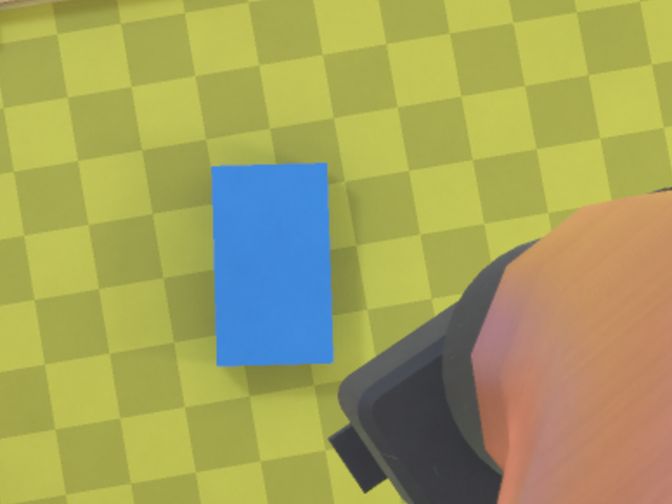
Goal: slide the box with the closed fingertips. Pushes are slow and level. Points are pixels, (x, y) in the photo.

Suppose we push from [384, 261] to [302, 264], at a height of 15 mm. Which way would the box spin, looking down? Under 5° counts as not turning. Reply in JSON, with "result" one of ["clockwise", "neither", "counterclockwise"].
{"result": "neither"}
